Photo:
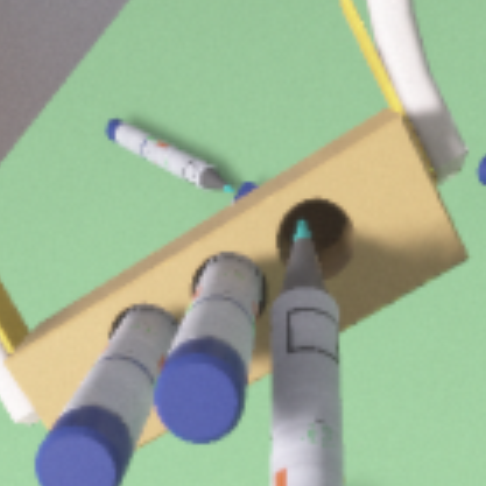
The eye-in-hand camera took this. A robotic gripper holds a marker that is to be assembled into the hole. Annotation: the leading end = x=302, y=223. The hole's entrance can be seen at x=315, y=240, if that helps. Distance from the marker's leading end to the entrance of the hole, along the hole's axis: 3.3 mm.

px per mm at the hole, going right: 5.2
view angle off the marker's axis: 41.4°
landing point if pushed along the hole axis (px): x=302, y=221
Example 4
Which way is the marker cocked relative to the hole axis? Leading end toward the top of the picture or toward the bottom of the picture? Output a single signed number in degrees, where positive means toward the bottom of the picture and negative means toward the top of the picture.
-34.9
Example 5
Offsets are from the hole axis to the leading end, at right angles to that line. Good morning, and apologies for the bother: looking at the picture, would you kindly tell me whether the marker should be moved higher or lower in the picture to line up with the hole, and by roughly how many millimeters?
Lower, by 3.5 mm
